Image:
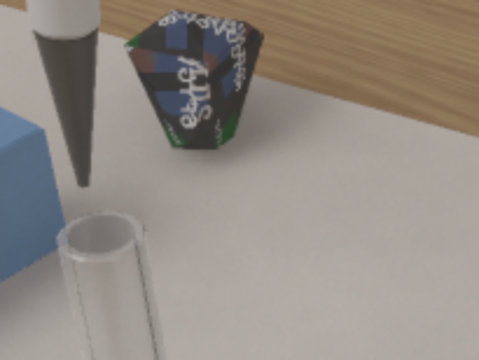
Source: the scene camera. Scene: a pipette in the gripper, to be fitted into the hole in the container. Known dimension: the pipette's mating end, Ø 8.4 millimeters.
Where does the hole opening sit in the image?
[100, 234]
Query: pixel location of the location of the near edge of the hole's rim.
[104, 253]
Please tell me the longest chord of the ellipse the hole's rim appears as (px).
68 px
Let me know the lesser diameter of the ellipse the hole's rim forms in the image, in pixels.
38 px
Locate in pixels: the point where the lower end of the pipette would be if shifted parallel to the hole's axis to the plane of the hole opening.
[85, 192]
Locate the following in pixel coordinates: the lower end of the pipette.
[83, 184]
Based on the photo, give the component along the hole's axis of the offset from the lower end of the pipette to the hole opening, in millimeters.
1 mm
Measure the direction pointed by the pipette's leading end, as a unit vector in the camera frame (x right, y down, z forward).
[-0.05, 0.75, 0.66]
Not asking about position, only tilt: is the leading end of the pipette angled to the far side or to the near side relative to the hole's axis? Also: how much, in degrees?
Near side, 3°
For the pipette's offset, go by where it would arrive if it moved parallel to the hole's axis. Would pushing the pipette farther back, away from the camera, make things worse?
Yes
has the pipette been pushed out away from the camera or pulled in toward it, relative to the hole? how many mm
pushed out away from the camera, 11 mm
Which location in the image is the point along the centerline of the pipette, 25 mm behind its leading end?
[64, 13]
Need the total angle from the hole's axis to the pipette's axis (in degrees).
5°
